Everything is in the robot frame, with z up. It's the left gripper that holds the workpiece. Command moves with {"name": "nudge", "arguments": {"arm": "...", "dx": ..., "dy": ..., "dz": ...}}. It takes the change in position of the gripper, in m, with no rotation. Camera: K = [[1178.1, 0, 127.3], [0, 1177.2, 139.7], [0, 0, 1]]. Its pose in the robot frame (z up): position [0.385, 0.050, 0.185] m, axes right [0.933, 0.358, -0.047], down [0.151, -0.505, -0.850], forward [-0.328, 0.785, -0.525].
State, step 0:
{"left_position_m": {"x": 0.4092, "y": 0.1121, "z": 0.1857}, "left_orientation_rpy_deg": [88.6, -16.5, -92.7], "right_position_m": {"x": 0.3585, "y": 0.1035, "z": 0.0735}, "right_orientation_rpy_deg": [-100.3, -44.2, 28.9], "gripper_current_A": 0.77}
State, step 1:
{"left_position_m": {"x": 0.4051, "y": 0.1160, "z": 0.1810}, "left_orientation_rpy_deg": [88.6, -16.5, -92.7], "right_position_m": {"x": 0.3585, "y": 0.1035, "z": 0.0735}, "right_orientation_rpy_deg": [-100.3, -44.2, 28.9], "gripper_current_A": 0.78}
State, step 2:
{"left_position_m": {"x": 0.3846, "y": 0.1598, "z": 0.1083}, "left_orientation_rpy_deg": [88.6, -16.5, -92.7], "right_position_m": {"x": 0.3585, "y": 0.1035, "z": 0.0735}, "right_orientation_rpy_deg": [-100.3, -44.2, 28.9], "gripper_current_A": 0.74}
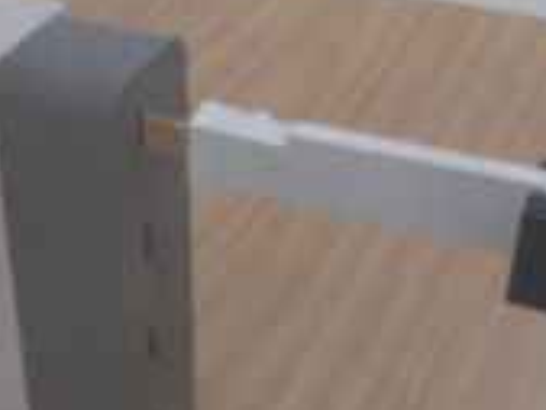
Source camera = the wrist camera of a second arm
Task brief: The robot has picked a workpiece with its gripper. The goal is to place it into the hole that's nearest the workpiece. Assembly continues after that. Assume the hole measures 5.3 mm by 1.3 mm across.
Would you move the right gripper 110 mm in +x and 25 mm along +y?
{"name": "nudge", "arguments": {"arm": "right", "dx": 0.1100, "dy": 0.0250, "dz": 0.0000}}
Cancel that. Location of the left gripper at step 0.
{"x": 0.4092, "y": 0.1121, "z": 0.1857}
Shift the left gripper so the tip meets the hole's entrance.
{"name": "nudge", "arguments": {"arm": "left", "dx": -0.0002, "dy": 0.0000, "dz": 0.0001}}
